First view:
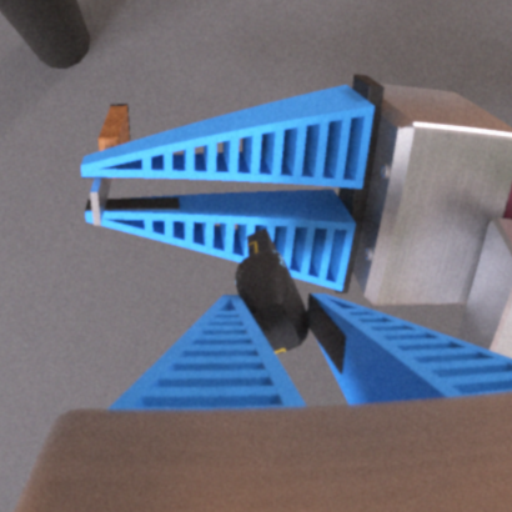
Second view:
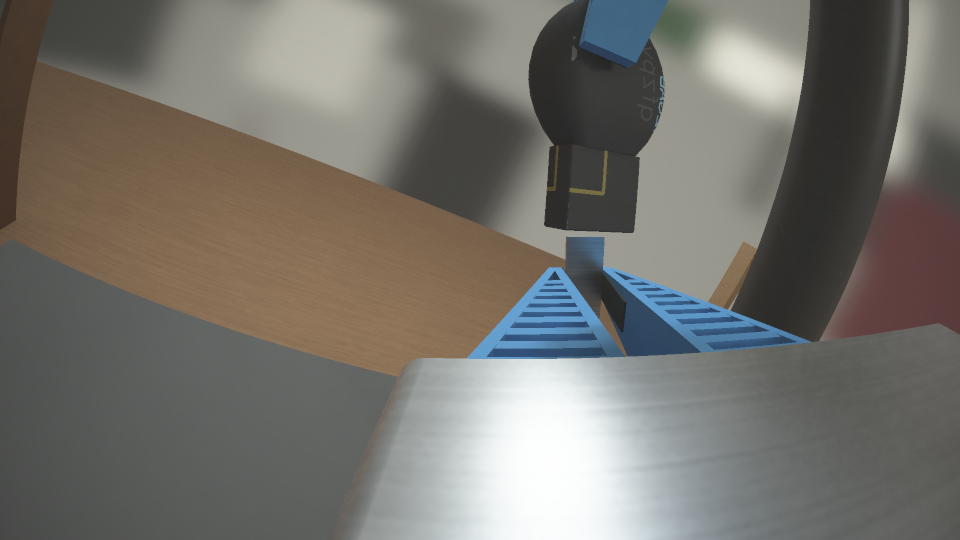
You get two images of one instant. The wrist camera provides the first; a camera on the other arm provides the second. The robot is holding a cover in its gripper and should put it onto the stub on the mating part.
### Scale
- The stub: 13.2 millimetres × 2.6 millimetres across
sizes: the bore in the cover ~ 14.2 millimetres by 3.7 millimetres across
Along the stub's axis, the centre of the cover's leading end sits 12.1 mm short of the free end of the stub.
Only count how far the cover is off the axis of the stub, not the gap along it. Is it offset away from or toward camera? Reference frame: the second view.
Toward
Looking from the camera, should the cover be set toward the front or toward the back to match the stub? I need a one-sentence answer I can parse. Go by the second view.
It should be set toward the back.
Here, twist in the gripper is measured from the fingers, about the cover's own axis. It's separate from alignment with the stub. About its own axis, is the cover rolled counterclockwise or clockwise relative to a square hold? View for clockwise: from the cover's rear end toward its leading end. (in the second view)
counterclockwise
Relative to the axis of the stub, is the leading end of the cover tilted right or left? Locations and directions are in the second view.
left
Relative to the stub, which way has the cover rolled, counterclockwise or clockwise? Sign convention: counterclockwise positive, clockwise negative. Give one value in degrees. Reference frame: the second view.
26.8
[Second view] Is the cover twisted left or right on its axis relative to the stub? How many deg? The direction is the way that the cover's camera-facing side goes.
right, 26.8°
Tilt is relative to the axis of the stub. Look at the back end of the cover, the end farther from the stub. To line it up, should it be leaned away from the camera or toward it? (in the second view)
Toward it
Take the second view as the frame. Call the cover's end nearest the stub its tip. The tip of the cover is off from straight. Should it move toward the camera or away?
away
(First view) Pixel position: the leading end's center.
(266, 253)
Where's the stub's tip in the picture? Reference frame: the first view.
(95, 209)
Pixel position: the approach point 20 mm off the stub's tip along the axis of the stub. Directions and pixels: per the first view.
(87, 237)
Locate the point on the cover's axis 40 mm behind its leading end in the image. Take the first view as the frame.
(275, 319)
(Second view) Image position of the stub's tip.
(585, 236)
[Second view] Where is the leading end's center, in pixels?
(590, 229)
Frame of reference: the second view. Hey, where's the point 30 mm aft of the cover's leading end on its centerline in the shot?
(599, 81)
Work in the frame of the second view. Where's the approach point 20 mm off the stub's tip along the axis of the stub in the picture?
(586, 177)
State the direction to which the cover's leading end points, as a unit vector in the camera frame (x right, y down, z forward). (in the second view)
[-0.06, 0.99, 0.16]
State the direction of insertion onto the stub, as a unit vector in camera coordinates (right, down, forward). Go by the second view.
[0.01, 0.97, 0.24]
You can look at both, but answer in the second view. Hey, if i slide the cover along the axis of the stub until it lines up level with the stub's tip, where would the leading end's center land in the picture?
(587, 288)
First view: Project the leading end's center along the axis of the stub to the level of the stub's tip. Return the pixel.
(261, 235)
